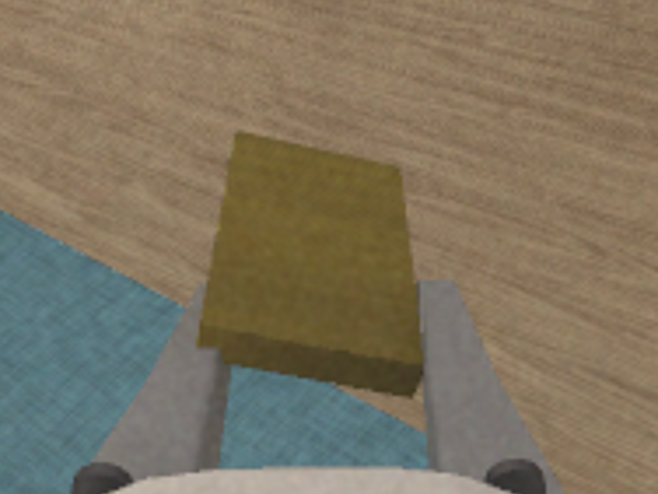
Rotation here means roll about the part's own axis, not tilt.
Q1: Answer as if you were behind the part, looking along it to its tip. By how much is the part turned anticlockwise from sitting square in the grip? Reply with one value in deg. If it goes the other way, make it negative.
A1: -15
